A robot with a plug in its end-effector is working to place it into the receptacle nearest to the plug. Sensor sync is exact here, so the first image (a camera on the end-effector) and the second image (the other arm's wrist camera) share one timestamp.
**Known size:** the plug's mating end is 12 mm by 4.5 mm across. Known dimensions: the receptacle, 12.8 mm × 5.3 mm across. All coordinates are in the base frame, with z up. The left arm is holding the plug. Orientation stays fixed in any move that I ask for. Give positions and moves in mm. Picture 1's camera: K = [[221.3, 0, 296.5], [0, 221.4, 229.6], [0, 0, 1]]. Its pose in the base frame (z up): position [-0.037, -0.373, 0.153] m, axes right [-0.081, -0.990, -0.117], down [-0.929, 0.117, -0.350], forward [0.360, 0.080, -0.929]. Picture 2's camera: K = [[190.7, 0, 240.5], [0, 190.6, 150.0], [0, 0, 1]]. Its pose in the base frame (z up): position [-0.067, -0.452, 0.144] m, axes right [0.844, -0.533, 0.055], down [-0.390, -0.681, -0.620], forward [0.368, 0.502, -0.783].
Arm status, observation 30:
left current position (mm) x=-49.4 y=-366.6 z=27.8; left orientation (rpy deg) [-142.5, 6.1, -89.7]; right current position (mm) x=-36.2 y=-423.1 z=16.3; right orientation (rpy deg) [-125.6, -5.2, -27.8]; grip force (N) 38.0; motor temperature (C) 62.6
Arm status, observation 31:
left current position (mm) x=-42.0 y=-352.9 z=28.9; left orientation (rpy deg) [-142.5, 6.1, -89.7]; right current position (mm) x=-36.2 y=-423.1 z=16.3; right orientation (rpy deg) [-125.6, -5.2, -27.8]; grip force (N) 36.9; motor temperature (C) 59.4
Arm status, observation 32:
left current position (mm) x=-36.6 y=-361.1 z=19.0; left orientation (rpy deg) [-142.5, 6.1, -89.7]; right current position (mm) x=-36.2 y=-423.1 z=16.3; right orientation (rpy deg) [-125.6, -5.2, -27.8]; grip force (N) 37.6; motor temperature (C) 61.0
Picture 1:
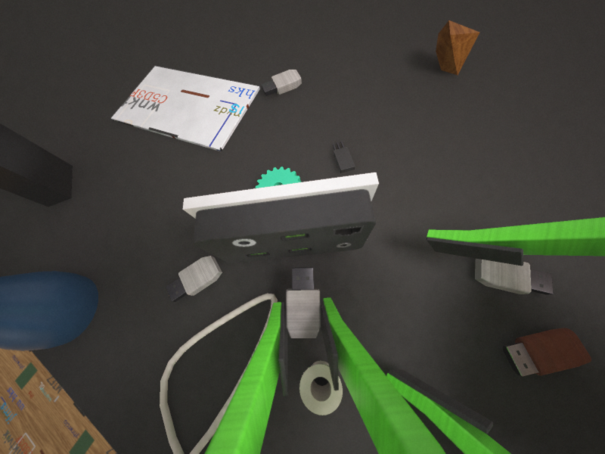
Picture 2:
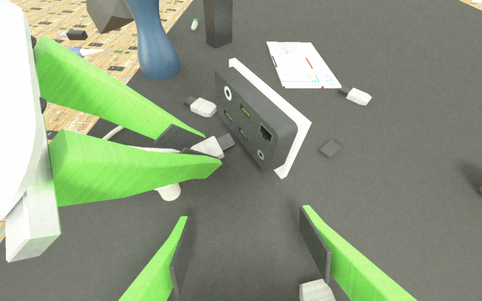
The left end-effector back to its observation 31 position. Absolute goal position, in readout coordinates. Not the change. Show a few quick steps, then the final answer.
Now at x=-36.6 y=-361.1 z=19.0
Move by x=-5.4 y=8.2 z=9.9
x: -36.6 - 5.4 = -42.0
y: -361.1 + 8.2 = -352.9
z: 19.0 + 9.9 = 28.9
Answer: x=-42.0 y=-352.9 z=28.9
